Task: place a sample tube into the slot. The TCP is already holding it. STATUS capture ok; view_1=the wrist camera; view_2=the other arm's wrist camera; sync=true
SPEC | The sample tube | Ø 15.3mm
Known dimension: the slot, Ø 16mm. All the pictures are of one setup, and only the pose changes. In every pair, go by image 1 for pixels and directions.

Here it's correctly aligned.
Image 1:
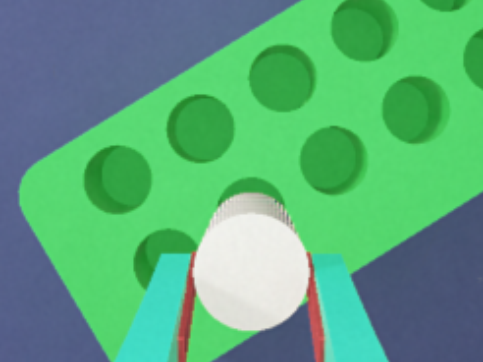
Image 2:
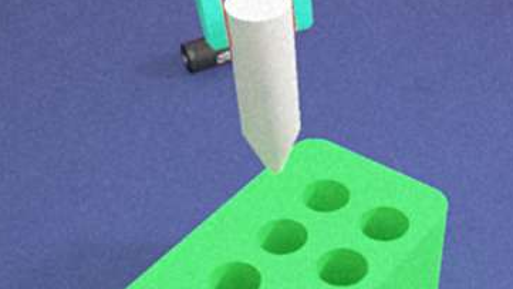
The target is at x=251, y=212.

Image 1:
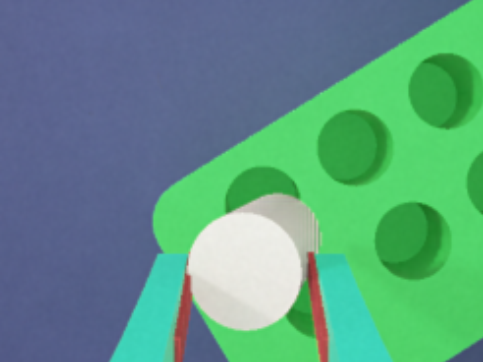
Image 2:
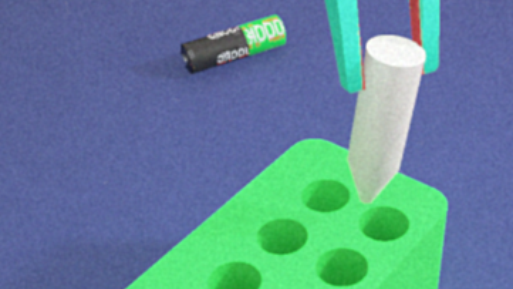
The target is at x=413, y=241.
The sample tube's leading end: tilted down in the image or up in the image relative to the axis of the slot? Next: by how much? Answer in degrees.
0 degrees
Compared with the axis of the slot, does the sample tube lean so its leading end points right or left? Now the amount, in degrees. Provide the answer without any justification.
Right, 9 degrees
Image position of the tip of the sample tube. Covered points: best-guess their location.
x=287, y=228

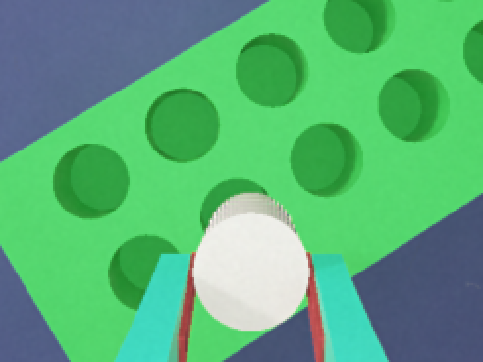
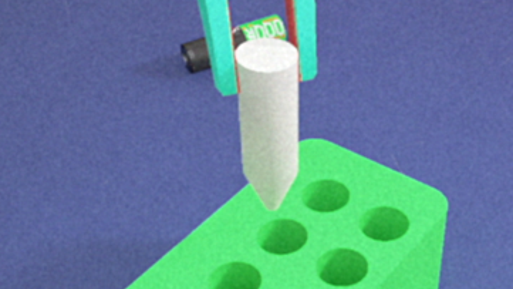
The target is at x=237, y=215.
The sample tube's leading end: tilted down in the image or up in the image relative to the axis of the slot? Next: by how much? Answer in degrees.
0 degrees
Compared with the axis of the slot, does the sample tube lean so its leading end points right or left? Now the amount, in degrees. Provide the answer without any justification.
Right, 4 degrees
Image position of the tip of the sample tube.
x=251, y=226

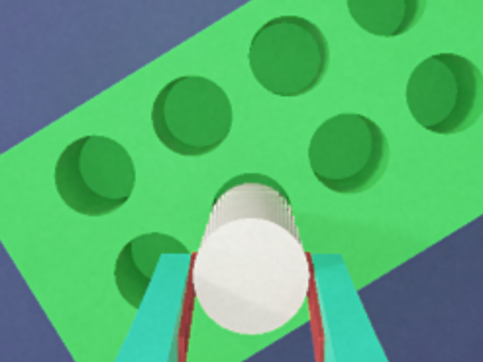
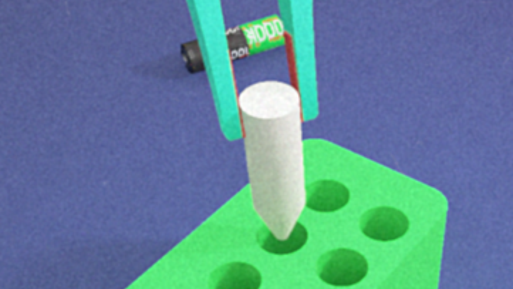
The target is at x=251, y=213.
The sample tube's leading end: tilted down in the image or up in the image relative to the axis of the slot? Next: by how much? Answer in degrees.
Down, 1 degree
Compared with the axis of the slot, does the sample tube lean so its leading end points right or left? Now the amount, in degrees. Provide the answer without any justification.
0 degrees
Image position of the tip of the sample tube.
x=252, y=213

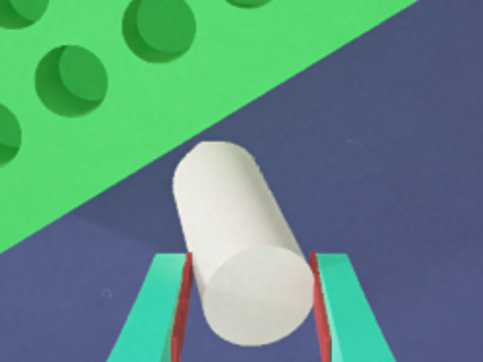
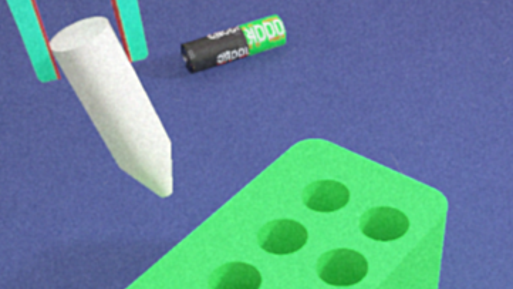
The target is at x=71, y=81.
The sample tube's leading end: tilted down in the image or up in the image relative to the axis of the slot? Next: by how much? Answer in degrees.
Up, 10 degrees
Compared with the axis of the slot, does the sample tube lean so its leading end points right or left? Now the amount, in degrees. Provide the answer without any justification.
Left, 12 degrees
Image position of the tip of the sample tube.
x=204, y=150
